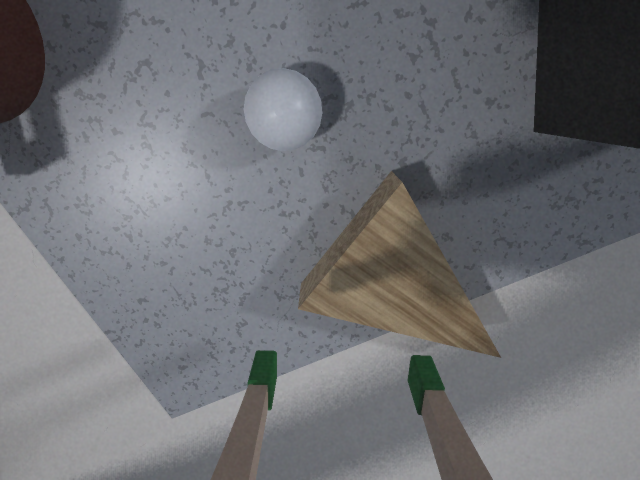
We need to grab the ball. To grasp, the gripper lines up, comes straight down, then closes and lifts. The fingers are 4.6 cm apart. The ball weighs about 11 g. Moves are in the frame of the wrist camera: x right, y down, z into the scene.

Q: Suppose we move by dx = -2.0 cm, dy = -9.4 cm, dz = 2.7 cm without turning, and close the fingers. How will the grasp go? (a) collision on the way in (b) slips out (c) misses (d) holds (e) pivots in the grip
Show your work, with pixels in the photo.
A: Open fingertips: (235, 118) and (345, 122)
Their height above the table: 1.7 cm
Way in: clear.
The fingers overlap it by 1.5 cm from their tips.
Width at the pads: 3.2 cm
Once gripped, the pads press on it about 10° from head-on.
Weight: about 11 g
Center of mass: (283, 111), 0.4 cm horizontally from the middle of where it's gripped
The pads can hold that.
Answer: d

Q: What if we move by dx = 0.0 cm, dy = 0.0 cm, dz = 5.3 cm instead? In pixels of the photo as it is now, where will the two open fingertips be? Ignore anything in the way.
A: (289, 328) and (383, 331)

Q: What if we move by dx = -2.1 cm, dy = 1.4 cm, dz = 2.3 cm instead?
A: (231, 380) and (343, 384)

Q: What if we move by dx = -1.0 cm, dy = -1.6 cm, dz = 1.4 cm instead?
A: (254, 311) and (373, 314)
